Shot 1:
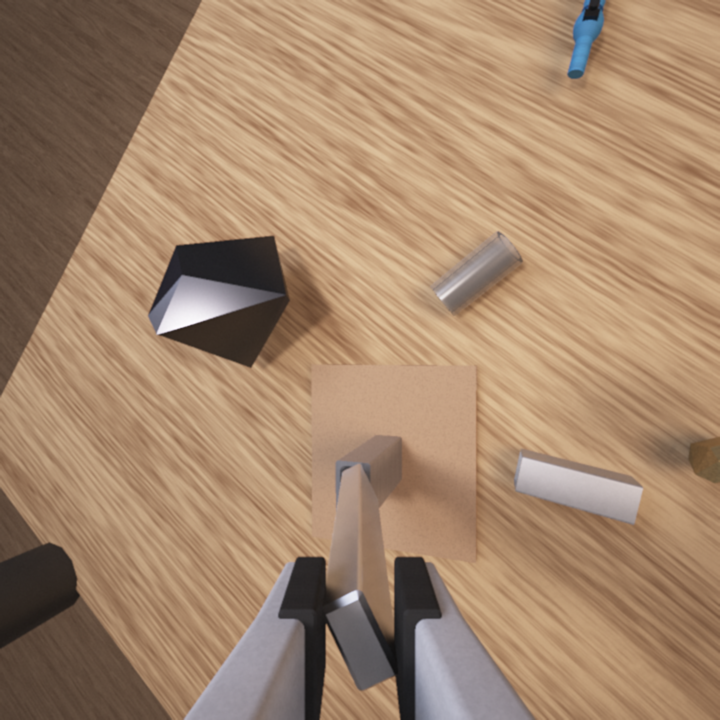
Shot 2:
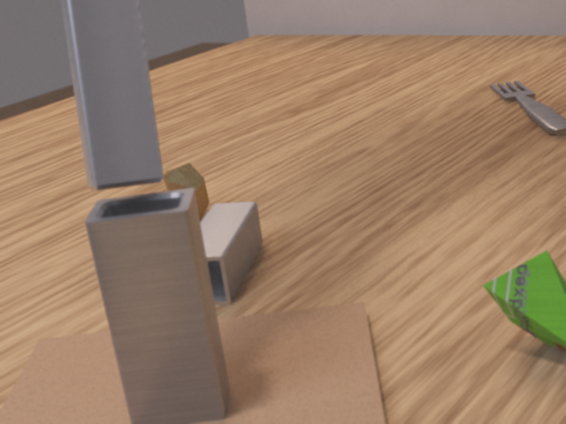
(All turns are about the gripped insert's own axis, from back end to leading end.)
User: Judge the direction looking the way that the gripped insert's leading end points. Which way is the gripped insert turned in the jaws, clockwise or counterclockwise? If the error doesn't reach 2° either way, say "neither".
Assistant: Counterclockwise
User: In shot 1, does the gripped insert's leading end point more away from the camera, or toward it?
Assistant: Away
